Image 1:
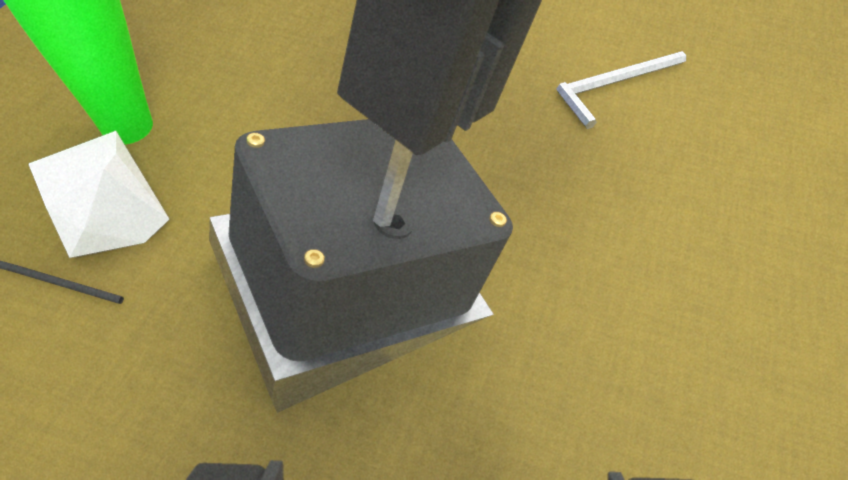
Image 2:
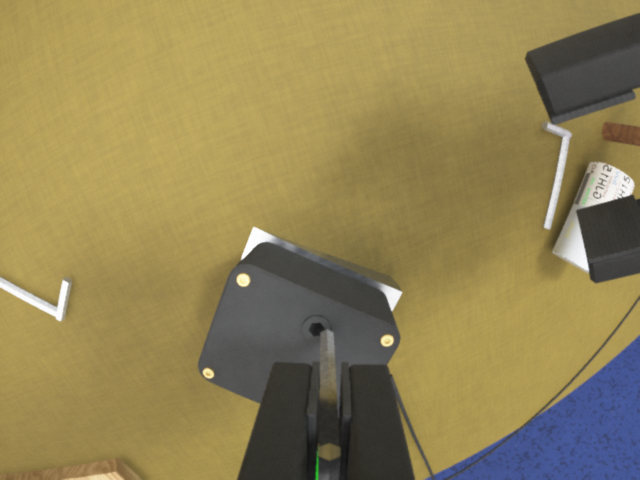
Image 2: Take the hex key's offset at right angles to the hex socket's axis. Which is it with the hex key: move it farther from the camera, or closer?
Move it closer to the camera, 1.2 mm.
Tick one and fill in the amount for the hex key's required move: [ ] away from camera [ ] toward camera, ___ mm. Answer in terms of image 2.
Toward camera, 1.2 mm
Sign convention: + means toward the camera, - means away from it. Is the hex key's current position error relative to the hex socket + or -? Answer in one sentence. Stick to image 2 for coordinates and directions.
The error is -.
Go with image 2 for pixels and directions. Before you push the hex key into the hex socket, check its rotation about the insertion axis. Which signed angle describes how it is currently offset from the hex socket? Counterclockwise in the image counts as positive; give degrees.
+23°
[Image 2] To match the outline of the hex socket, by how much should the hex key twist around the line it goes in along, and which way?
Clockwise, 23°.
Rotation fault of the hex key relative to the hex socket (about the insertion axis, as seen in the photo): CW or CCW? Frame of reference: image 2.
CCW
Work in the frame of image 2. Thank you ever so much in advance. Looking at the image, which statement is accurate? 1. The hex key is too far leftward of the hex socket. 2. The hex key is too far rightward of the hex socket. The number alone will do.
2
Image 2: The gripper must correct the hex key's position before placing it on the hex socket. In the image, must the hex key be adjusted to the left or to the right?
To the left
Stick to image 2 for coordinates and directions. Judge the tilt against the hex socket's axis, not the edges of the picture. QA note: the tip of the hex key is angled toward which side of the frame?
Left
